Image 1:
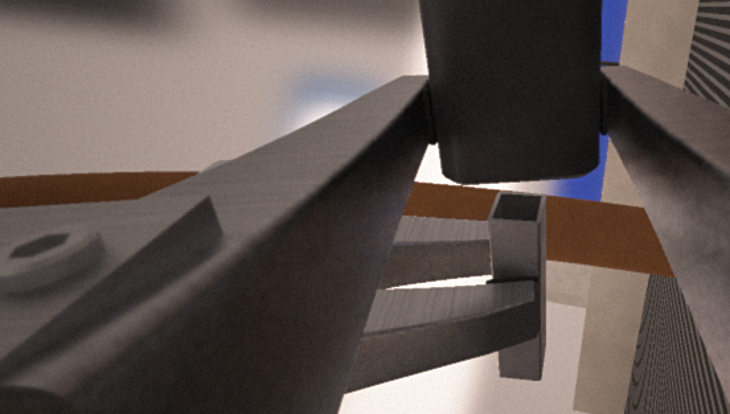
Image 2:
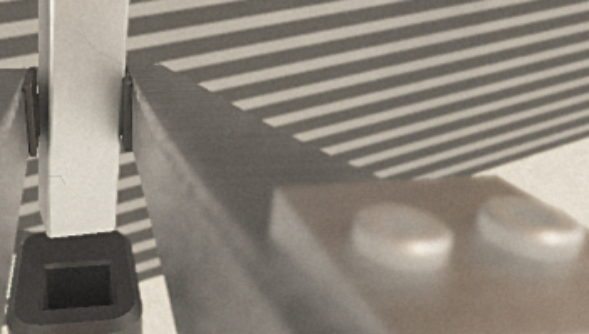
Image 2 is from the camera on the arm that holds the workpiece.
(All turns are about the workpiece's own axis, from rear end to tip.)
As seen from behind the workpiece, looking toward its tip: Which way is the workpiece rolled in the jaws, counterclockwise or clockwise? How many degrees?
11° counterclockwise
